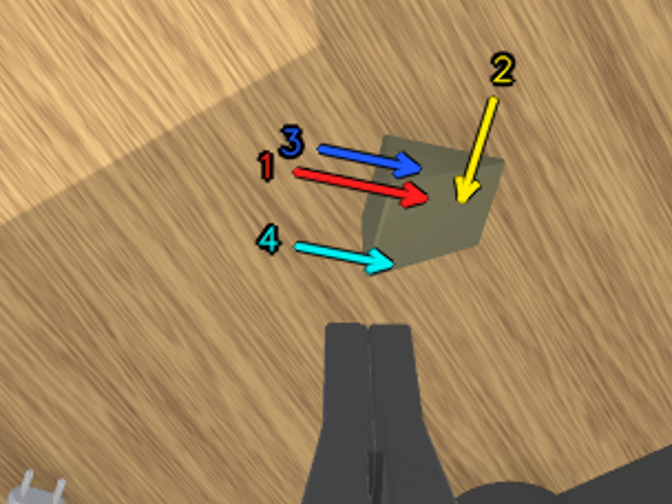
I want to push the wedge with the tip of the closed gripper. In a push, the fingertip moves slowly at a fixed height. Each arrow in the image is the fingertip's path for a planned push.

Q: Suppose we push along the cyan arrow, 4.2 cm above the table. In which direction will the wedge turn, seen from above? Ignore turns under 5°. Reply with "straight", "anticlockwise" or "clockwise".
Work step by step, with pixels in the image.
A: The push goes from (298, 246) to (388, 264).
In the image, it goes mostly right.
The center of mass is at (417, 203). Projected to the push's height, it's at (423, 230).
The push's line passes below the center of mass.
Pushing right, below the center of mass, turns it counterclockwise.
Answer: anticlockwise
